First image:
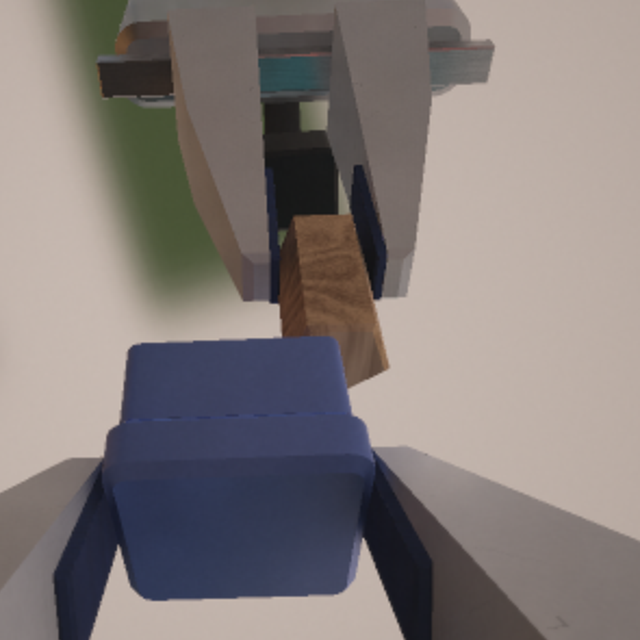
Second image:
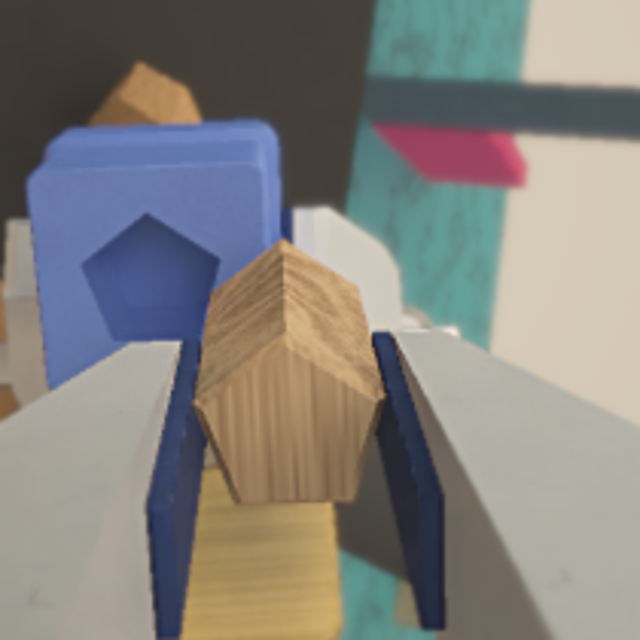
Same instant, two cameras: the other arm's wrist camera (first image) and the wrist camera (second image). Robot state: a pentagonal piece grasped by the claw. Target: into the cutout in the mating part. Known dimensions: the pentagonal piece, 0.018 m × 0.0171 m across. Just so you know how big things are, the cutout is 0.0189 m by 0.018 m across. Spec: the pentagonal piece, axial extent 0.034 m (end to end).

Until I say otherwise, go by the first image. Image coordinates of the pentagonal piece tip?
[339, 361]
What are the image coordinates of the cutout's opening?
[235, 408]
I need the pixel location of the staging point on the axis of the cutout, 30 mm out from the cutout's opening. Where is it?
[230, 288]
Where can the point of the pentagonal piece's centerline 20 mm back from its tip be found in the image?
[326, 286]
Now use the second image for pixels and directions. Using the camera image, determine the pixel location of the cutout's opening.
[152, 283]
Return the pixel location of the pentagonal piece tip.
[285, 309]
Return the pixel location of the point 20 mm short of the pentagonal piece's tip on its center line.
[288, 373]
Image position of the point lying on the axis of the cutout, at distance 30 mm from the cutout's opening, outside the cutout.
[112, 379]
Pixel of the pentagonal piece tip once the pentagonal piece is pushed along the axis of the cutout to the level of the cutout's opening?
[285, 286]
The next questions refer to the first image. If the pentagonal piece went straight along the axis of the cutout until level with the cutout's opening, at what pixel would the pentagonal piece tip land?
[346, 400]
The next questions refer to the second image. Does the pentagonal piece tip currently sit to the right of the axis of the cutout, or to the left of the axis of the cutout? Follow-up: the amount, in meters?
0.0175 m right
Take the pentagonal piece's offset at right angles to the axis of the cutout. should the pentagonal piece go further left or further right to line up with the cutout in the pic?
further left
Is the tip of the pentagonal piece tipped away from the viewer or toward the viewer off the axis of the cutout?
Away
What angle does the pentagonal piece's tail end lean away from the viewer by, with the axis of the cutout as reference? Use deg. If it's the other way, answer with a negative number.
-2
